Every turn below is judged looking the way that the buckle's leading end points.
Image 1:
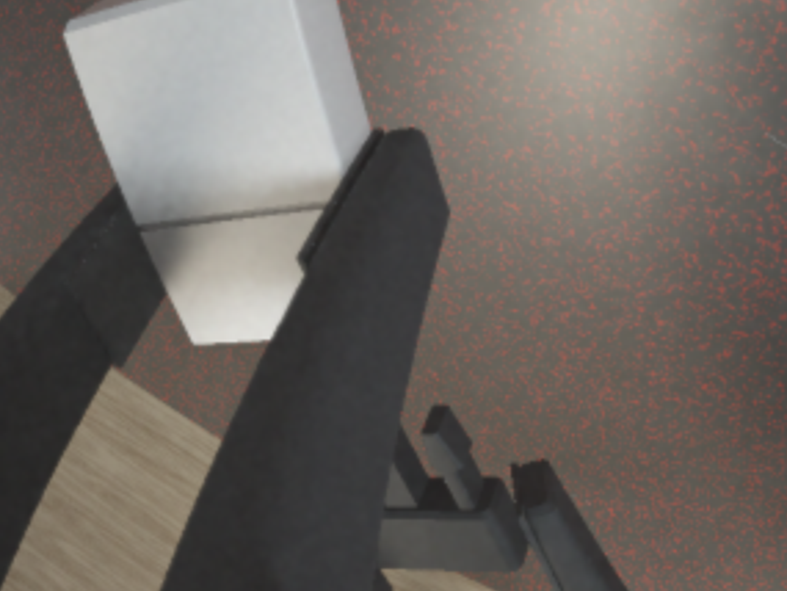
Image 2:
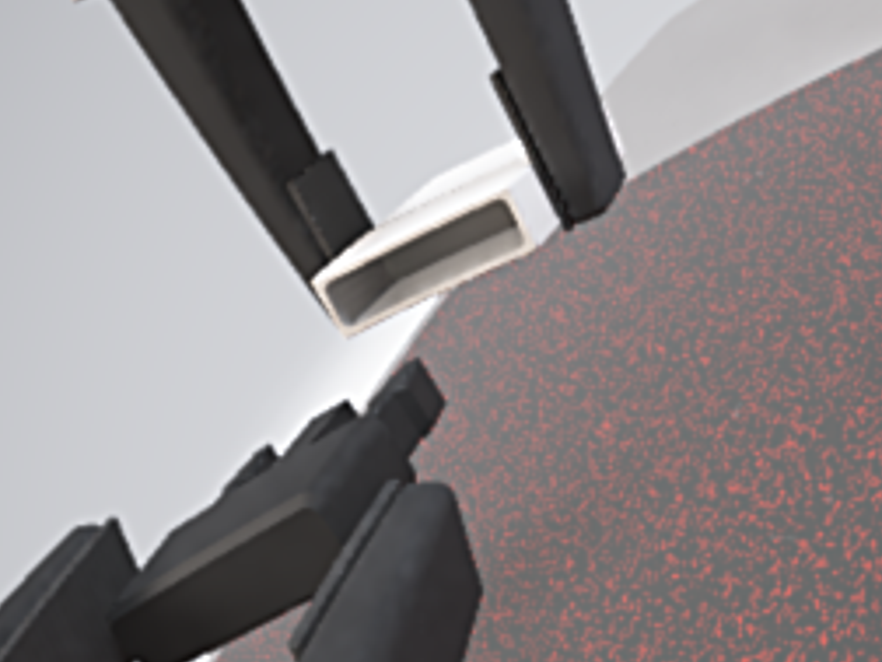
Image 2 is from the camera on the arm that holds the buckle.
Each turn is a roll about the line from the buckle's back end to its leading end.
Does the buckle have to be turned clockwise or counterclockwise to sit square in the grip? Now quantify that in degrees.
19 degrees clockwise
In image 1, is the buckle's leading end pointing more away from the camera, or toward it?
Toward
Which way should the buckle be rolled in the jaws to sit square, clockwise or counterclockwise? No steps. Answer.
Clockwise
